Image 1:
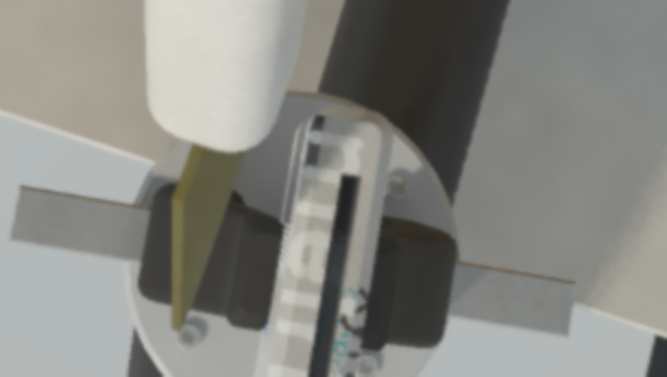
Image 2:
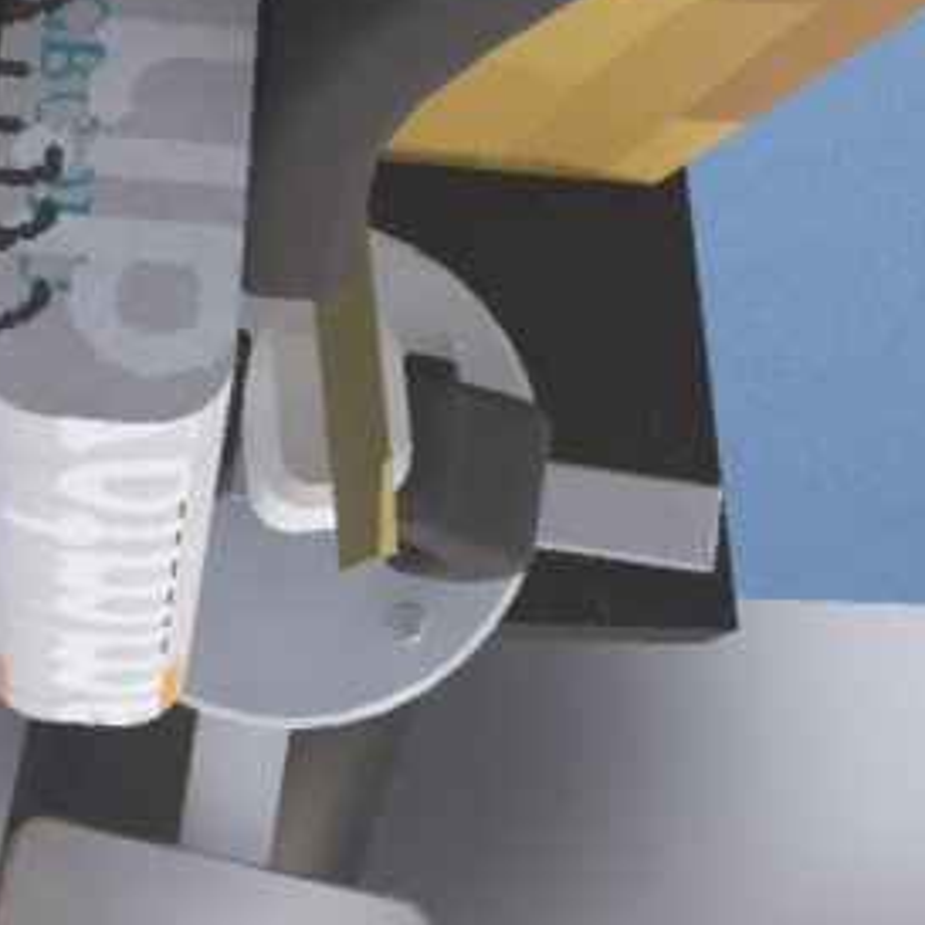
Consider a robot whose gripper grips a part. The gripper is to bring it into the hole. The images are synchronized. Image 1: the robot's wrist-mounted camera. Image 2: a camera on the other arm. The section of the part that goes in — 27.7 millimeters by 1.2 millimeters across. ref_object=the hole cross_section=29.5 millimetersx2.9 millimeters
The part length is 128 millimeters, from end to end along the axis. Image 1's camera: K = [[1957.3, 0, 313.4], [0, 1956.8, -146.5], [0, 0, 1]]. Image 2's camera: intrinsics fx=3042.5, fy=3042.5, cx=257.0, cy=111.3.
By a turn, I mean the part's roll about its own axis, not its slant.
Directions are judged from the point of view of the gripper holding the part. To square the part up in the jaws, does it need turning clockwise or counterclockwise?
Counterclockwise

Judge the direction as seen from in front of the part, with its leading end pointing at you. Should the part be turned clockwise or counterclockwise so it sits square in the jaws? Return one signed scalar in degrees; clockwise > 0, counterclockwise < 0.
14

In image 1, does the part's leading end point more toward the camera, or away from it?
Away

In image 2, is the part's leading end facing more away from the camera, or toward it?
Toward

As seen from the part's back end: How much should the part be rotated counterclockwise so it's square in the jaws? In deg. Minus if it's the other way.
14

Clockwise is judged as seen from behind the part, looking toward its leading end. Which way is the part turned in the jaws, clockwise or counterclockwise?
Clockwise
